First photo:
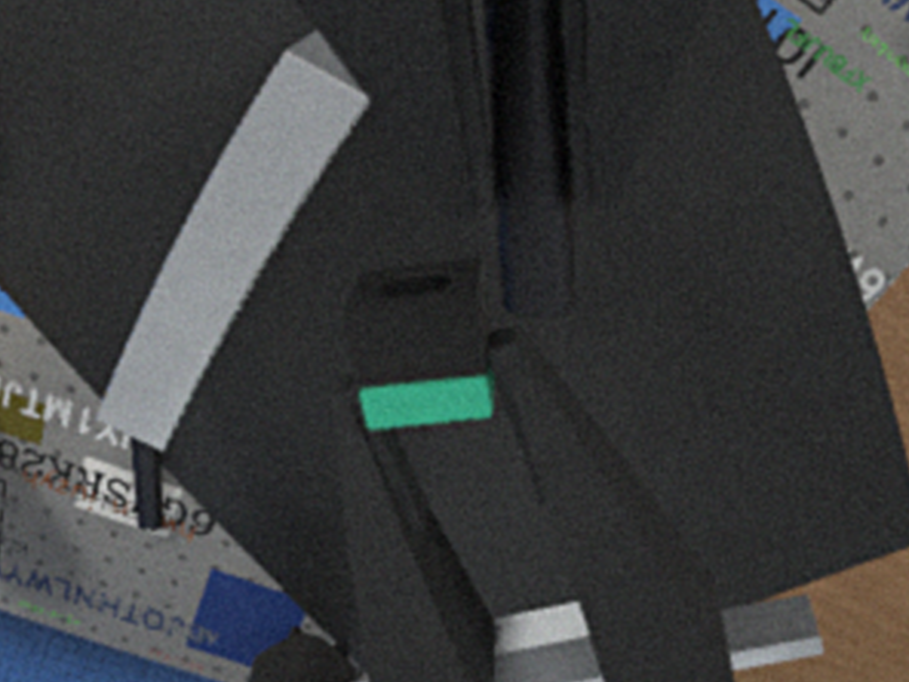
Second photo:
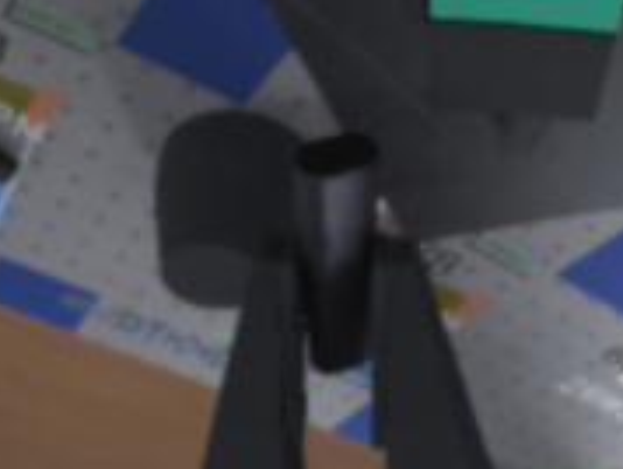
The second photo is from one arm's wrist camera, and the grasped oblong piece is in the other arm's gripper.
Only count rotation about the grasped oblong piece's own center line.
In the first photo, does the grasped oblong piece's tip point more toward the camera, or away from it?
away
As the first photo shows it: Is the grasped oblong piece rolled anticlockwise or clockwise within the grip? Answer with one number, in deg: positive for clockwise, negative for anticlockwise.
22
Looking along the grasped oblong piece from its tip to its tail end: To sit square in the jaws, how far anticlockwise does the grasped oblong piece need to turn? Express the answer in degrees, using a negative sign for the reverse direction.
-22
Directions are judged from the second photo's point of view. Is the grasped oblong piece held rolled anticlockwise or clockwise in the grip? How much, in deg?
anticlockwise, 22°
